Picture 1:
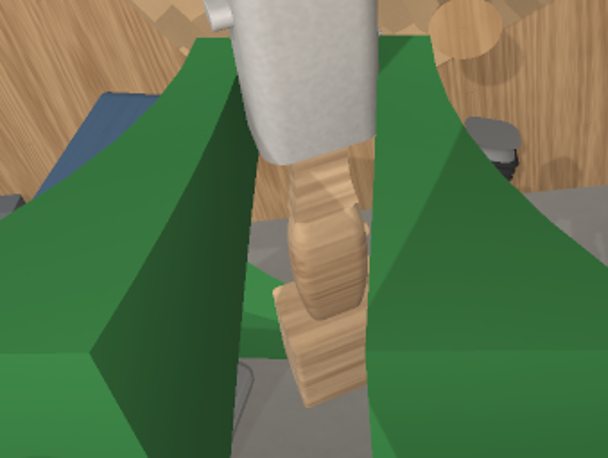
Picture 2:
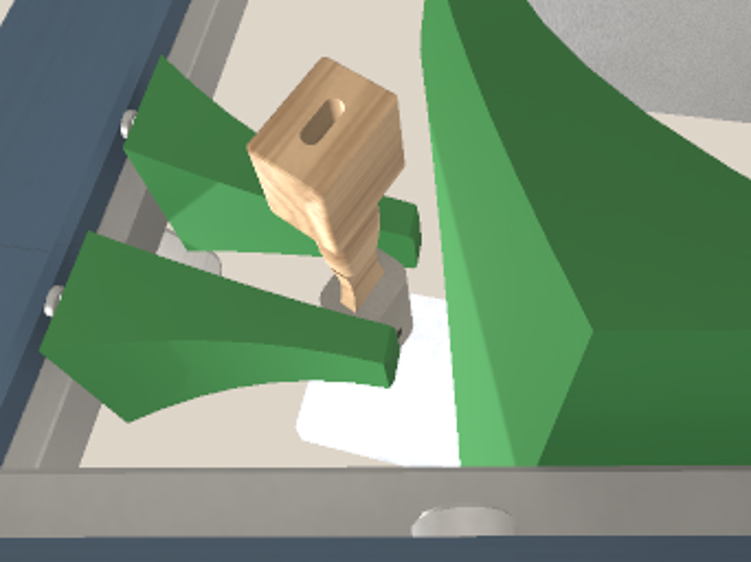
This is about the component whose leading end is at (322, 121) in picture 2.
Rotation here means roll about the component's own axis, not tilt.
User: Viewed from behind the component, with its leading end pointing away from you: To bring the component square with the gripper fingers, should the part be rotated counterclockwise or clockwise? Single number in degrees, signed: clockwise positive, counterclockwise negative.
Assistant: +23
